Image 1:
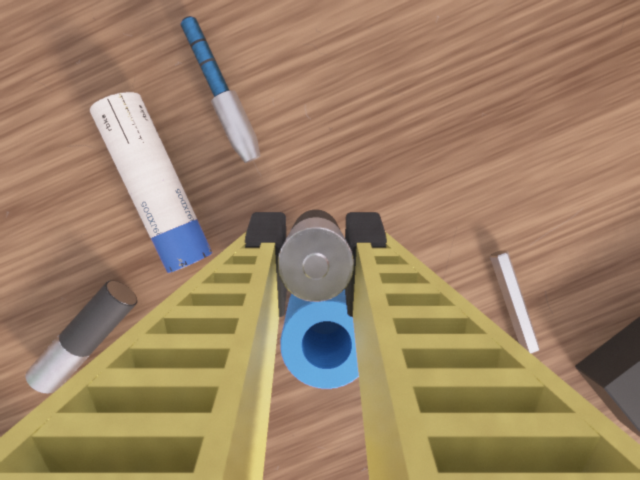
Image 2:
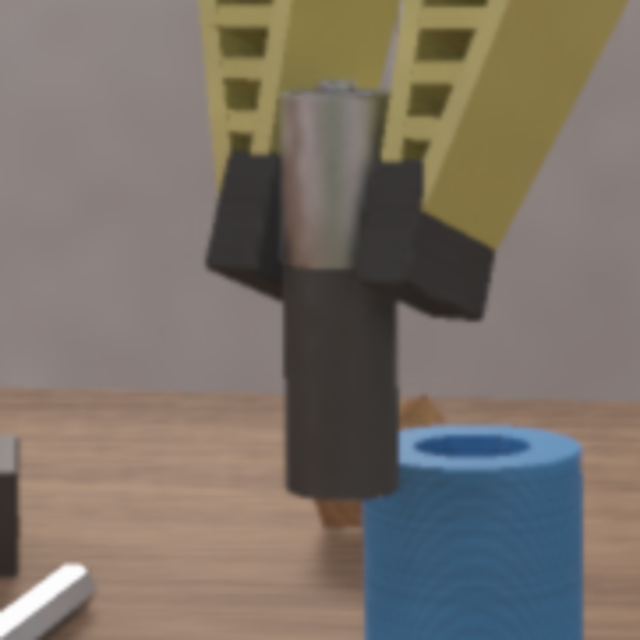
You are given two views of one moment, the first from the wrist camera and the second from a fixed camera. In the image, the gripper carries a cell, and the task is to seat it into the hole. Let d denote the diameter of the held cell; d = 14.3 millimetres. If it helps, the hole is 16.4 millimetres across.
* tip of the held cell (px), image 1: (315, 232)
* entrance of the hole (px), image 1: (326, 345)
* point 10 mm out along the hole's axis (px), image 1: (327, 358)
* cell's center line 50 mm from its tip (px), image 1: (315, 265)
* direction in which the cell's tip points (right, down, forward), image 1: [0.00, -0.13, 0.99]
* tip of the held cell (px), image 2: (342, 490)
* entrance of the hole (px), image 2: (472, 445)
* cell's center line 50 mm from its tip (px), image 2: (336, 90)
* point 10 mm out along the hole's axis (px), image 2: (471, 373)
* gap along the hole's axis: 1.2 mm
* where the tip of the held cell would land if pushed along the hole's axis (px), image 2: (342, 499)
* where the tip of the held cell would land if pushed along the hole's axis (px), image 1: (315, 232)
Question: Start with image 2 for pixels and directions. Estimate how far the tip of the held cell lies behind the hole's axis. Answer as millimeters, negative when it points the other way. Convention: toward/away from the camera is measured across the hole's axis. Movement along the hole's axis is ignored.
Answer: -32.9
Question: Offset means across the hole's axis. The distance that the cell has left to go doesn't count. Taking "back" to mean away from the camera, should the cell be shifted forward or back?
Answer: back
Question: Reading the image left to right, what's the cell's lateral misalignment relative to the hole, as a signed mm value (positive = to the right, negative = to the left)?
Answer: -17.0 mm
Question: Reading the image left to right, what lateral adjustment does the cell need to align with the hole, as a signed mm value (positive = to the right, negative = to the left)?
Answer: +17.0 mm
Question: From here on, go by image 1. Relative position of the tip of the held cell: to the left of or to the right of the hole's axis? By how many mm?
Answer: left, 1.6 mm
